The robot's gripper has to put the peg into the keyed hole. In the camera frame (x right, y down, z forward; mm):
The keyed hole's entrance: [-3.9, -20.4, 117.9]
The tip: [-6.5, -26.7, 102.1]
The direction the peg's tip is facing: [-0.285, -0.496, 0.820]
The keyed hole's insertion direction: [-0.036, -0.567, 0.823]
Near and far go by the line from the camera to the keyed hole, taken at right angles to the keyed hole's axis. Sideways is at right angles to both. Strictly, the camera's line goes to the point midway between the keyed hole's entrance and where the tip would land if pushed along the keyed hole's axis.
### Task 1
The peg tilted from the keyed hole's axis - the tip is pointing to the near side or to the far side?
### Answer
far side
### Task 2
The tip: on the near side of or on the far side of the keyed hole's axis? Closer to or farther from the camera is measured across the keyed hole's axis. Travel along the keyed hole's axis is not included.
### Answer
near side
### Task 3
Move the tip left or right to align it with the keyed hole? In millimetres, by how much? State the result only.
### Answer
right, 3.3 mm
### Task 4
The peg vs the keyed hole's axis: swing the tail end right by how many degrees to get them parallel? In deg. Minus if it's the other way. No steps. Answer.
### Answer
-14
